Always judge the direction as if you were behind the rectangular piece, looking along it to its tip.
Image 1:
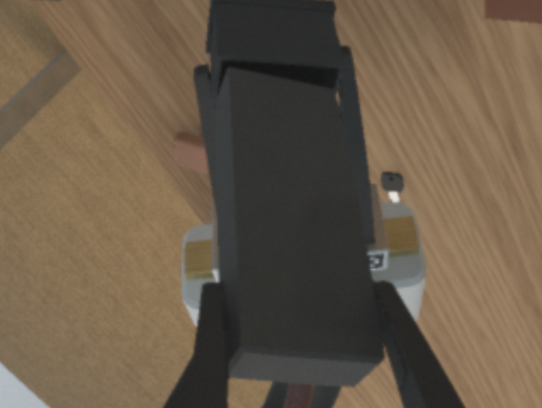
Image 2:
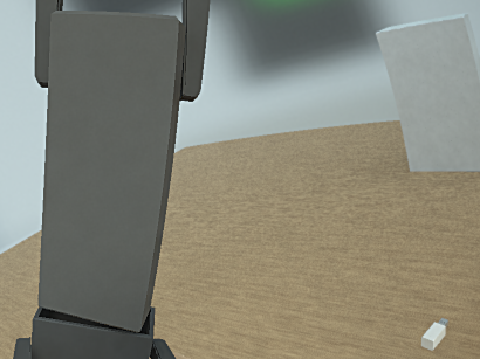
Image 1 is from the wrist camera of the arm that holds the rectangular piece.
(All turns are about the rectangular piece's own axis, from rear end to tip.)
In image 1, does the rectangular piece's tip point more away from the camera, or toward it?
away
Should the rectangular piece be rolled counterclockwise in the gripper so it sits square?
yes
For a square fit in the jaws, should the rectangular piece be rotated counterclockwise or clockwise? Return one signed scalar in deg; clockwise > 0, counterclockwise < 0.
-14
